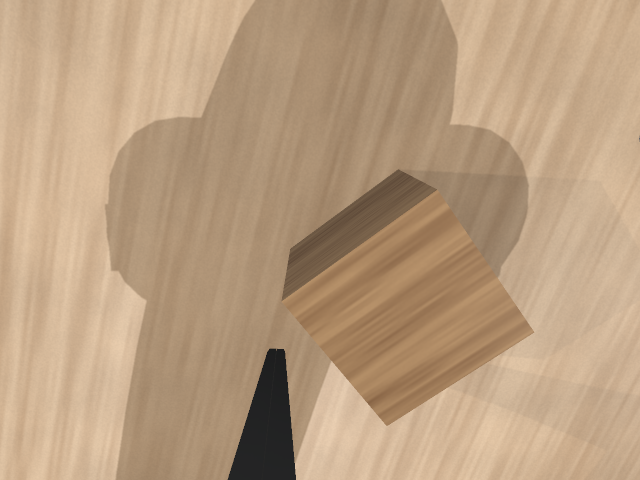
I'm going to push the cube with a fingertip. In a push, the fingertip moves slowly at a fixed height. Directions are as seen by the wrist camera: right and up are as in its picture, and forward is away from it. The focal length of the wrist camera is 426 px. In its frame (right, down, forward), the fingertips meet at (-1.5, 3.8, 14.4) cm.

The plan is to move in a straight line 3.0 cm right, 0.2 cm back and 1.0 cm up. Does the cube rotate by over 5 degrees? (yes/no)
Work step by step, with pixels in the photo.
The push goes from (276, 352) to (365, 324).
In the photo, it goes mostly right.
The center of mass is at (393, 284). Projected to the push's height, it's at (388, 274).
The push's line passes below the center of mass.
Pushing right, below the center of mass, turns it counterclockwise.
Answer: yes
